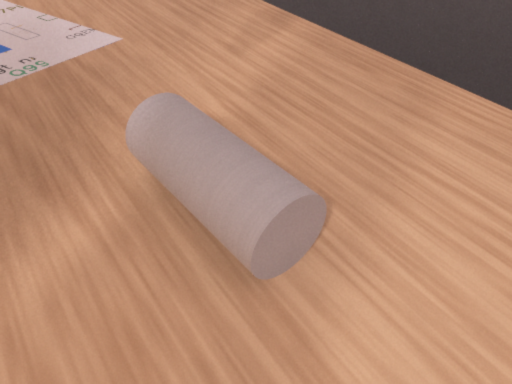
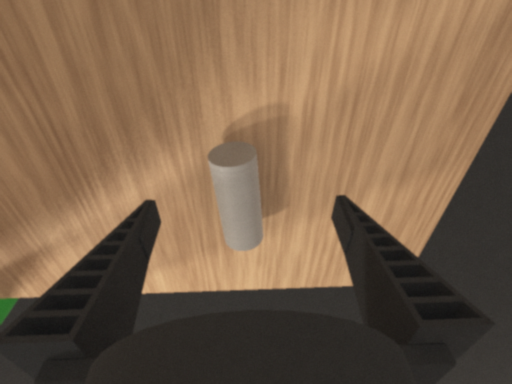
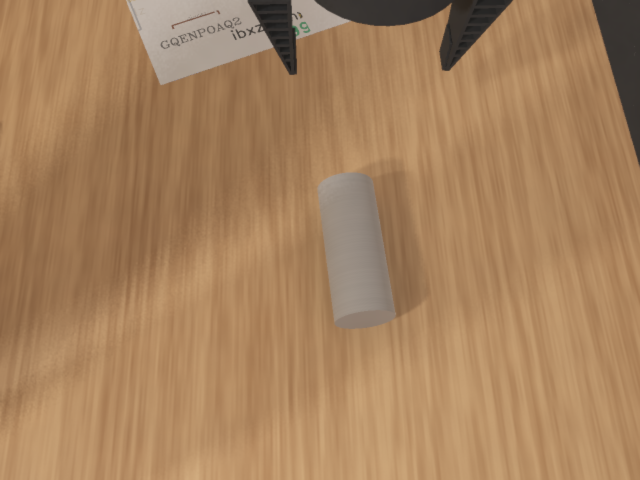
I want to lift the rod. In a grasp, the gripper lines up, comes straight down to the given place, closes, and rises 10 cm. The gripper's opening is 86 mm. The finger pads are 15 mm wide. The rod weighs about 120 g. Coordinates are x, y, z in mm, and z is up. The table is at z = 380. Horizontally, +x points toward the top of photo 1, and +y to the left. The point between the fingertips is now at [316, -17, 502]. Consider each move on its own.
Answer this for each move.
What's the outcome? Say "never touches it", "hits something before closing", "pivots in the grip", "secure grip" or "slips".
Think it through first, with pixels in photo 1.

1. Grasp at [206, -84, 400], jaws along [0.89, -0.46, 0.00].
Open fingertips: [223, 331] and [318, 183]
Their height above the table: 20 mm
Way in: clear.
The fingers overlap it by 21 mm from their tips.
They meet a corner or a slope.
That's too steep for friction to hold.
Answer: slips

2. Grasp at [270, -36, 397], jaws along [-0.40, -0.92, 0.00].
Open fingertips: [111, 132] and [256, 174]
Their height above the table: 17 mm
Way in: a finger hits the rod at [253, 149].
Answer: hits something before closing
